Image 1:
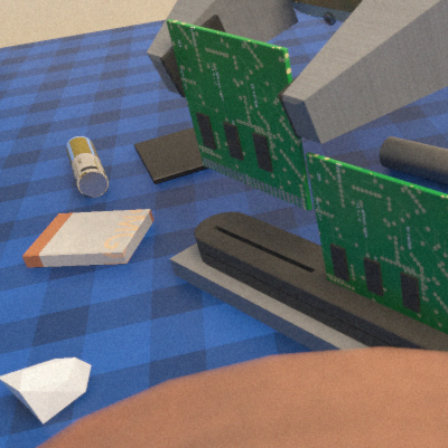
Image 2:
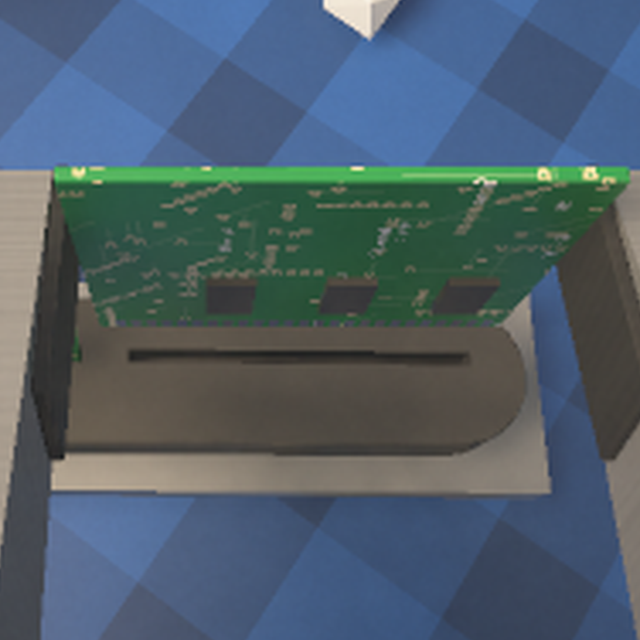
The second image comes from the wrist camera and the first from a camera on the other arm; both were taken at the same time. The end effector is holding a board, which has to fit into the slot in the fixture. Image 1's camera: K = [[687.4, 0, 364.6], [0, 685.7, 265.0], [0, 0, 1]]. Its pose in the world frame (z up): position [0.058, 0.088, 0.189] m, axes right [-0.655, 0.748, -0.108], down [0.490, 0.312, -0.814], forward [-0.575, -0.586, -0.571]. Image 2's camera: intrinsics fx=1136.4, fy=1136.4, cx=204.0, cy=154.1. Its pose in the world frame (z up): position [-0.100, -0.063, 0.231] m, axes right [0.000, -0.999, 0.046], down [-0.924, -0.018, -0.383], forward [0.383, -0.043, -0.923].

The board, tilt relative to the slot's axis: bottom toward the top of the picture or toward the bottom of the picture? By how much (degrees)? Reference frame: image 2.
down, 0.9 degrees
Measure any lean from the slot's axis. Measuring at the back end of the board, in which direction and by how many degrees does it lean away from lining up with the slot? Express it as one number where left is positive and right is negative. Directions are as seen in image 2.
+2.7°
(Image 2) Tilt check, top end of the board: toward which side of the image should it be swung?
Right
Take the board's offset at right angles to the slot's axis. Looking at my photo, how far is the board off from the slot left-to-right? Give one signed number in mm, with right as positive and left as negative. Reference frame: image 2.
-3 mm
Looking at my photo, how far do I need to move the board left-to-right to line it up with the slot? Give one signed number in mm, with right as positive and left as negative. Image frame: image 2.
+3 mm
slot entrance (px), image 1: (260, 247)
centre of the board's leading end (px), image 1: (254, 186)
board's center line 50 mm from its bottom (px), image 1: (223, 38)
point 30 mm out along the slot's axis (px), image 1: (243, 173)
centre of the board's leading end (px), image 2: (299, 321)
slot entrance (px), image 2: (300, 357)
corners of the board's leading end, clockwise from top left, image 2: (106, 316), (491, 315), (493, 327), (105, 327)
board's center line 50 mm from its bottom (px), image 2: (340, 180)
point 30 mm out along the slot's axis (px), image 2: (328, 307)
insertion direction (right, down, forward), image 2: [-0.05, 0.38, 0.92]
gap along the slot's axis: 26 mm
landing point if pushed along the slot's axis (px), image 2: (278, 362)
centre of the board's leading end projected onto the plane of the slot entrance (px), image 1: (268, 249)
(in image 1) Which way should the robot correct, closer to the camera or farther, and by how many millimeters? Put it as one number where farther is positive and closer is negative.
+2 mm
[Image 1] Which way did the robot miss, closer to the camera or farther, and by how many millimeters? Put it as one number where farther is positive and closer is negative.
-2 mm
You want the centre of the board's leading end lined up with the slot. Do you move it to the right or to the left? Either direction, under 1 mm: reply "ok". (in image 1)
left
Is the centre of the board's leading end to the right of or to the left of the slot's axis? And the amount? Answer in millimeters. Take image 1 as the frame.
right, 3 mm
